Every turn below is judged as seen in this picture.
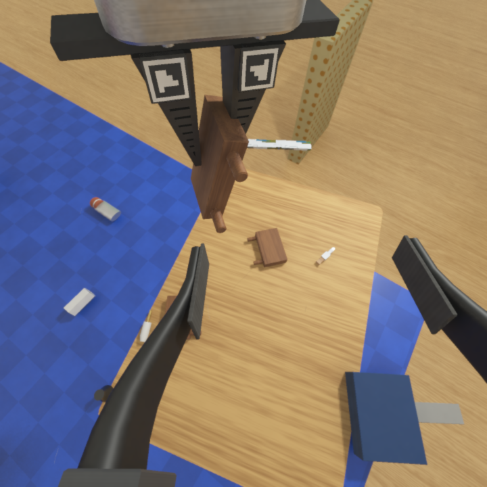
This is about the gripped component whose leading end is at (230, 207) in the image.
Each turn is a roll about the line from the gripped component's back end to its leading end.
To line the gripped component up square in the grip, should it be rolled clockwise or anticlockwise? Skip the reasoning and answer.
anticlockwise
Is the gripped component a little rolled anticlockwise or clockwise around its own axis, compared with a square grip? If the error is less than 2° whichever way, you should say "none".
clockwise
